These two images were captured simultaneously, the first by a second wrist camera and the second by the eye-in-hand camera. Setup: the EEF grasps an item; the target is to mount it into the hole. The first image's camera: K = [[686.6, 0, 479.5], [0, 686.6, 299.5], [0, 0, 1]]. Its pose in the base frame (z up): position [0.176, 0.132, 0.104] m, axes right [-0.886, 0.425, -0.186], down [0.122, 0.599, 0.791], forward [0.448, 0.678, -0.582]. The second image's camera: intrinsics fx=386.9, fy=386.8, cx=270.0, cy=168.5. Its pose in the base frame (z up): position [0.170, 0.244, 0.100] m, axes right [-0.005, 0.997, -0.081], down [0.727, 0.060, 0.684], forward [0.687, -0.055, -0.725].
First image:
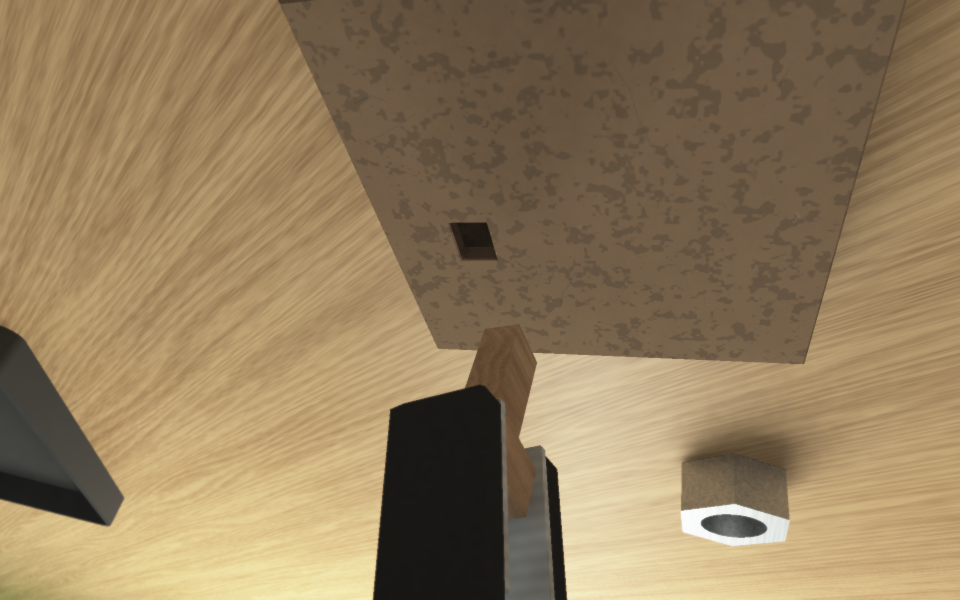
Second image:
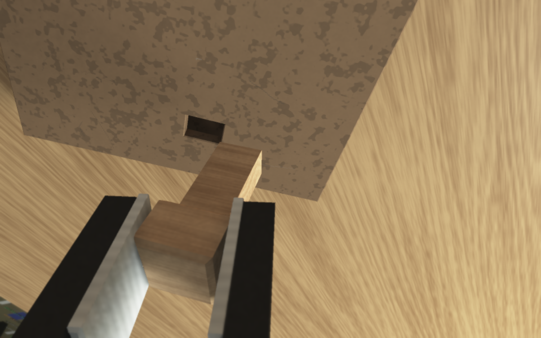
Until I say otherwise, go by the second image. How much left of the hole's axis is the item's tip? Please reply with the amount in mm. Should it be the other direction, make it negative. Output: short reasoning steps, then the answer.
Tip at (241, 157), hole at (203, 130)
Gap along the axis ≈ 16.9 mm
Pushed straight in, it lands at (249, 116)
Its miss has a component of 40.5 px right
Scale that way ≈ 3.61 px/mm
Offset = 40.5 / 3.61 = 11.2 mm
Answer: -11.2
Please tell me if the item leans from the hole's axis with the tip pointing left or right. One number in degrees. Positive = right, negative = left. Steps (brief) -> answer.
Tip at (241, 157)
30 mm back along its center line: (186, 256)
If it were straight, that would be at (219, 264)
The difference has a component of 33.5 px left
At about 5.41 px/mm, that's 33.5 / 5.41 = 6.2 mm
Its rear end leans asin(6.2 / 30) = 12° that way, so its tip points right
Answer: 12
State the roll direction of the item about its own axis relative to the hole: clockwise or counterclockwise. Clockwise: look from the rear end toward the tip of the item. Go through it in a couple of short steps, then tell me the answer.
Across its tip, its midline runs from (220, 153) to (261, 162)
Matched to the hole, that would run from (221, 150) to (261, 165)
So it's rolled about 13° counterclockwise
Answer: counterclockwise
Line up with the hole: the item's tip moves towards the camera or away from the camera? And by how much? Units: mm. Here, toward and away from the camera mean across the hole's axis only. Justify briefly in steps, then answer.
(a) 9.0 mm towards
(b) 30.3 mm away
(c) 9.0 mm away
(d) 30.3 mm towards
The second image: tip at (241, 157), hole at (203, 130)
The first image: tip at (511, 345), hole at (473, 242)
Let g be the gap along the axis, d the offset away from the second image's camera, and s the offset to the right in the second image
s ≈ 11.2 mm
In the second image it looks 3.3 mm out along the axis: 0.65 g + 0.76 d - 0.06 s = 3.3
In the first image it looks 12.2 mm across the axis (right is positive): -0.94 d + 0.33 s = 12.2
Solving: g = 16.7 mm, d = -9.0 mm
Answer: c
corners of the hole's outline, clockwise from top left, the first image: (449, 223), (486, 223), (497, 259), (461, 259)
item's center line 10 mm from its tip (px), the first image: (500, 383)
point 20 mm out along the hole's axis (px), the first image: (452, 322)
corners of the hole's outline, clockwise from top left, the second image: (186, 115), (224, 124), (220, 144), (184, 135)
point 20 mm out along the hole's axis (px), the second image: (187, 179)
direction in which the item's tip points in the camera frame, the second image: [0.28, -0.63, 0.72]
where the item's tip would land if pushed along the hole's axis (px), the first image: (523, 279)
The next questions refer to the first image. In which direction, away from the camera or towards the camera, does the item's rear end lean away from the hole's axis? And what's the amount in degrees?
11° towards
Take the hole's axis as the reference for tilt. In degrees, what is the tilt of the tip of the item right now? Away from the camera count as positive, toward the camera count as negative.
+11°
